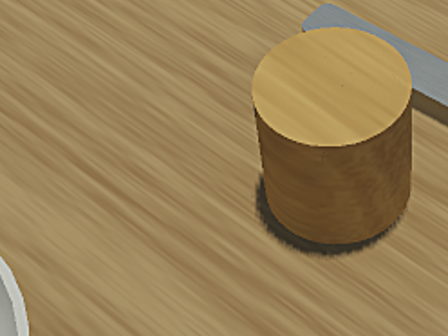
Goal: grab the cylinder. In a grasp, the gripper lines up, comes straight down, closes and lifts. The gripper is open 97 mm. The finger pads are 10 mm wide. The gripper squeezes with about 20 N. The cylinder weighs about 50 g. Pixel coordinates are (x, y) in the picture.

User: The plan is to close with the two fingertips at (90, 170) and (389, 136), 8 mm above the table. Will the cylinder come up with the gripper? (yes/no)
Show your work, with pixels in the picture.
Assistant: Way in: a finger hits the cylinder at (392, 63).
Answer: no
